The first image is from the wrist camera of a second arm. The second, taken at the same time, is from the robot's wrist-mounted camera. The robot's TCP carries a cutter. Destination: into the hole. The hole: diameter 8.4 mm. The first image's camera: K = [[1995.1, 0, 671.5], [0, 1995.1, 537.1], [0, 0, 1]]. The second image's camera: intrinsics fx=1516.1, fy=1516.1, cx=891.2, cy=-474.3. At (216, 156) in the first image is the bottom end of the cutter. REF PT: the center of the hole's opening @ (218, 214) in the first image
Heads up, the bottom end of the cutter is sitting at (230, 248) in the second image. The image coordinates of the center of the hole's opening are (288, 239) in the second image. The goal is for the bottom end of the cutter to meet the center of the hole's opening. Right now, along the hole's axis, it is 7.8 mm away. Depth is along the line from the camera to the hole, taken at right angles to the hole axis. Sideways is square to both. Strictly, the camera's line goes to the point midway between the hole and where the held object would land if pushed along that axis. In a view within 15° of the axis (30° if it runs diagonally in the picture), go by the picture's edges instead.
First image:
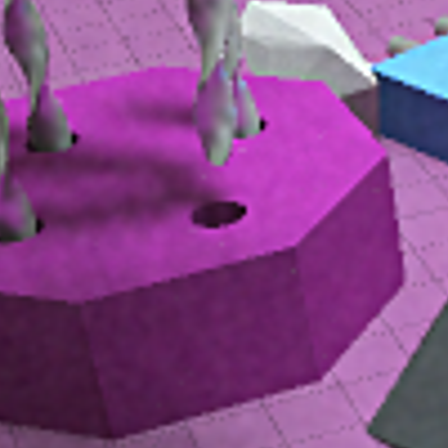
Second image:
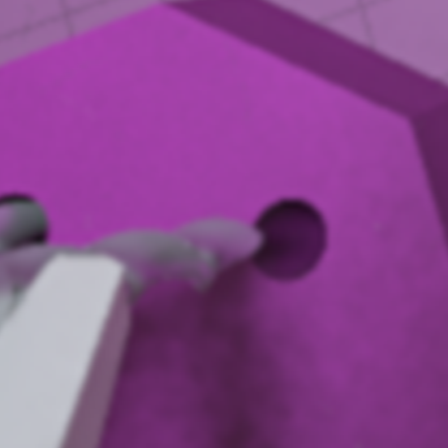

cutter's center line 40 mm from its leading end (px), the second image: (24, 292)
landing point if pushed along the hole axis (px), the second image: (261, 231)
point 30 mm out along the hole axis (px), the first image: (178, 18)
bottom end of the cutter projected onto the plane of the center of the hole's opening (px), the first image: (225, 204)
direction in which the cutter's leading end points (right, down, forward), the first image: [-0.09, 0.81, 0.58]

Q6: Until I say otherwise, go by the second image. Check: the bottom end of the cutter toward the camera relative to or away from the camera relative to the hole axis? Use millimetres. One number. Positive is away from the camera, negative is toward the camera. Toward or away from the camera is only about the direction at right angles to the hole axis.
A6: 2.2

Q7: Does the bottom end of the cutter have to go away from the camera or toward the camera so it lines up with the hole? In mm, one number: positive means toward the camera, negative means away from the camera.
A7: 2.2

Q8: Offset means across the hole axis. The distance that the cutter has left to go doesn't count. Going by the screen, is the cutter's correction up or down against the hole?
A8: The correction is down on the screen.

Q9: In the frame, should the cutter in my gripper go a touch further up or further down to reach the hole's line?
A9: down
